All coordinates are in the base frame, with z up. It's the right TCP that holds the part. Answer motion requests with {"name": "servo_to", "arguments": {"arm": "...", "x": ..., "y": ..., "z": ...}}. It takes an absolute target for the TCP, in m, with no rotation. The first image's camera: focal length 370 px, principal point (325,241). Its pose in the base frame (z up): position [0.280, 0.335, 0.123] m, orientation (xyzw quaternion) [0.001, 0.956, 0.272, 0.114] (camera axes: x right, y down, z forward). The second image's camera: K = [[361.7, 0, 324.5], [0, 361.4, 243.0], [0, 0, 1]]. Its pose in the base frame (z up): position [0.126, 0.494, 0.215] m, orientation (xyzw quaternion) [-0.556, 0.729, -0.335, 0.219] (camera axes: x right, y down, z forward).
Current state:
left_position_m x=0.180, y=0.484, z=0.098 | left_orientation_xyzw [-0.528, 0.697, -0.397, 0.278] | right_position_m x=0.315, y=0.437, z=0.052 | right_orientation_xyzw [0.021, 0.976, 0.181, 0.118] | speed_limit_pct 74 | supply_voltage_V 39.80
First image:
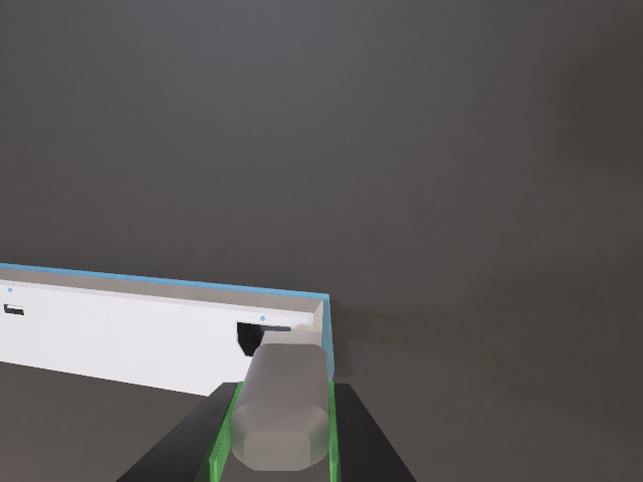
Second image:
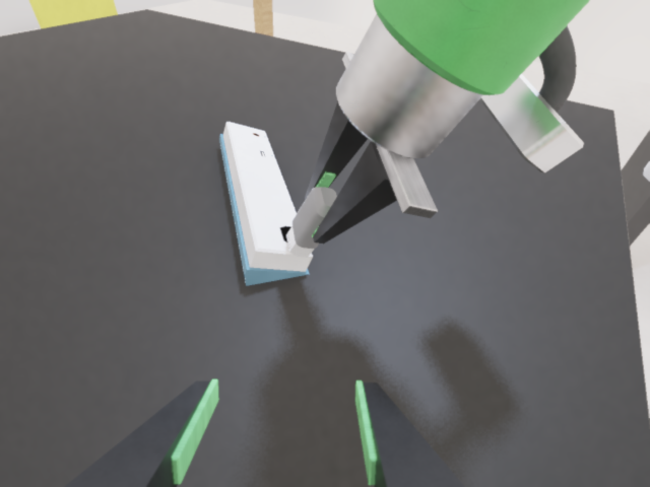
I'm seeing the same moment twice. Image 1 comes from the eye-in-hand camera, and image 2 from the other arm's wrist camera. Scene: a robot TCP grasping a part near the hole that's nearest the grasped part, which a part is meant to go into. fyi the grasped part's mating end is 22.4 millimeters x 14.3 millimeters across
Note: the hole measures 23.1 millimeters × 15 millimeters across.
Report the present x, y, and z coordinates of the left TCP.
x=0.180, y=0.484, z=0.098
